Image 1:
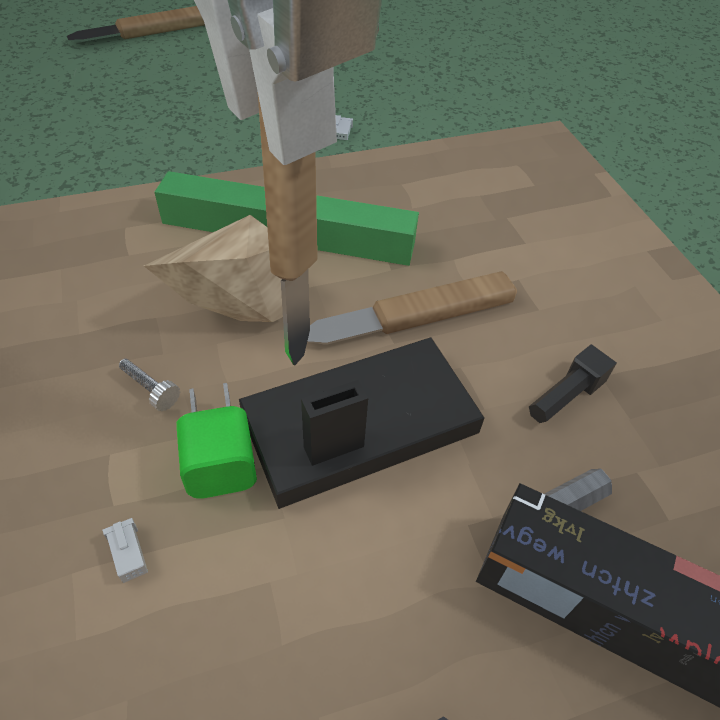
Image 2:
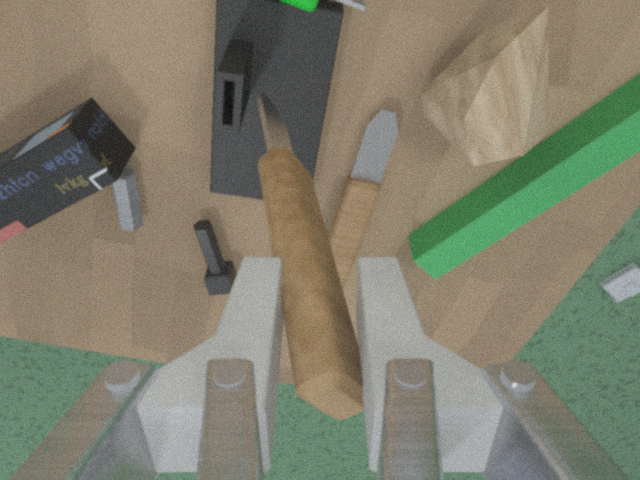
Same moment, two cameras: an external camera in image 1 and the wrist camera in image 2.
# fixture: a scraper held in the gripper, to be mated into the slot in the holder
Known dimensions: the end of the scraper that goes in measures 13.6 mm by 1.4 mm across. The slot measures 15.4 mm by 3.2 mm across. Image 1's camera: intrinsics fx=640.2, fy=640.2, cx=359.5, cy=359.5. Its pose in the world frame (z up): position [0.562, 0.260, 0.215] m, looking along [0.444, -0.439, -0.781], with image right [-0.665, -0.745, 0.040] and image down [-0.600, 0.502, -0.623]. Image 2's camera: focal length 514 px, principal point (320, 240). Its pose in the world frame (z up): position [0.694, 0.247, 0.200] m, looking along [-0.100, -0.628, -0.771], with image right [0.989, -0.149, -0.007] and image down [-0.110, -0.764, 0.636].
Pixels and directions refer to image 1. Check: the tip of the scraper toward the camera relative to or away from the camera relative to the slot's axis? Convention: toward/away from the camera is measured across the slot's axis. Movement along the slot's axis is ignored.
away
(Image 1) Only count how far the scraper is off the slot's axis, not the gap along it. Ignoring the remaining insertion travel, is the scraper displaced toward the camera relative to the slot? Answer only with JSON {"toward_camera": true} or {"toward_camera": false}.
{"toward_camera": false}
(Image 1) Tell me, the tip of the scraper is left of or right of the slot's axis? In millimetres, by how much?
left, 11 mm
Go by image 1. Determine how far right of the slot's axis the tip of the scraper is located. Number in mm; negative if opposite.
-11
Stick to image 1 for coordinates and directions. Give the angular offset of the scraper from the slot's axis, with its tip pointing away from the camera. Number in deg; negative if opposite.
-13
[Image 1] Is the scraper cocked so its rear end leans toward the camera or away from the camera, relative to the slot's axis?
away
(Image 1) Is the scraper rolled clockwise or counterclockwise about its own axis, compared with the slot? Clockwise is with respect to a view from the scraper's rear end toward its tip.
counterclockwise
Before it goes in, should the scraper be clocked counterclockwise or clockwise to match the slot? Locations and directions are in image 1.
clockwise
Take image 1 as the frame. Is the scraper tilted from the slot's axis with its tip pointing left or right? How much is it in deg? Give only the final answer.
0°
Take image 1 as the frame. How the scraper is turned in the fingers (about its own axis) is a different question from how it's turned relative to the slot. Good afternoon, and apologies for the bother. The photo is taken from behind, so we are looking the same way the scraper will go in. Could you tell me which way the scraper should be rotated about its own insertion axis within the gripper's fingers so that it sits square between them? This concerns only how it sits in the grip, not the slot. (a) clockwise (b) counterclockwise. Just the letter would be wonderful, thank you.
a
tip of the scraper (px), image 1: (298, 360)
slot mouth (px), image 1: (334, 398)
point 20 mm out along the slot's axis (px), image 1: (335, 360)
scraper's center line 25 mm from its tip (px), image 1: (295, 295)
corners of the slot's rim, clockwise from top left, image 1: (311, 402), (354, 387), (358, 394), (314, 409)
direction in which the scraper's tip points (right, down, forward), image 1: [-0.02, 0.78, 0.63]
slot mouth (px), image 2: (228, 103)
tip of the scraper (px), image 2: (269, 99)
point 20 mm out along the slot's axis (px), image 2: (218, 133)
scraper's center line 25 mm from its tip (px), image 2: (279, 147)
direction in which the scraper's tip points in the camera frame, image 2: [-0.18, -0.70, 0.69]
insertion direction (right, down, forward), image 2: [0.01, -0.64, 0.77]
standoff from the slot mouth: 8 mm
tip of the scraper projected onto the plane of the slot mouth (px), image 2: (271, 89)
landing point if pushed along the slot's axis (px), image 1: (299, 375)
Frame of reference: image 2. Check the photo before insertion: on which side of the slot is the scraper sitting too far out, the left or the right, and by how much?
The right, 12 mm
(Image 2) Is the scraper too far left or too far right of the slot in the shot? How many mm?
Right, 12 mm
